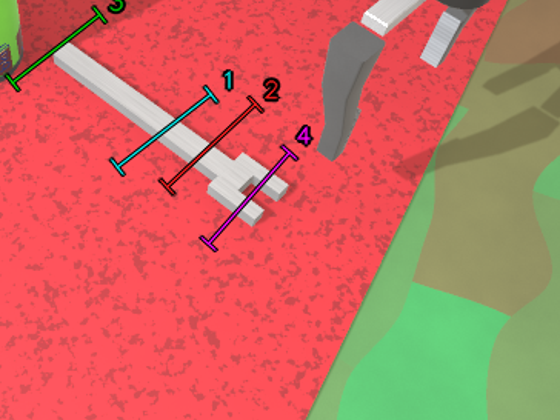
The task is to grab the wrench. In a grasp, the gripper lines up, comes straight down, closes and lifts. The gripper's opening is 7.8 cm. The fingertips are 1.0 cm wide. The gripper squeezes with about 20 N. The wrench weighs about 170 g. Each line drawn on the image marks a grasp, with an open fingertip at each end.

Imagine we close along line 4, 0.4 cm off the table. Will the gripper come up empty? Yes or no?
No
